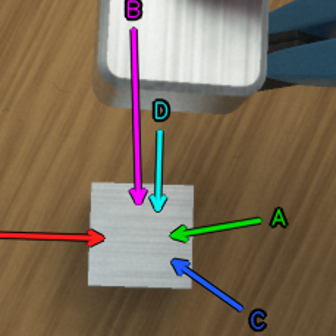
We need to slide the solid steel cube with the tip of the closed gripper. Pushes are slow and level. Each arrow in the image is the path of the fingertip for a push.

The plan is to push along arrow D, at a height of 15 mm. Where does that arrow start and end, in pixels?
From (160, 131) to (157, 209)

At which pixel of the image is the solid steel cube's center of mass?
(140, 238)

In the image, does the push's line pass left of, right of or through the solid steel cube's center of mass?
Right of it

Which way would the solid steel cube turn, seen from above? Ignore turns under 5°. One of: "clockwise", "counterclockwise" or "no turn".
clockwise
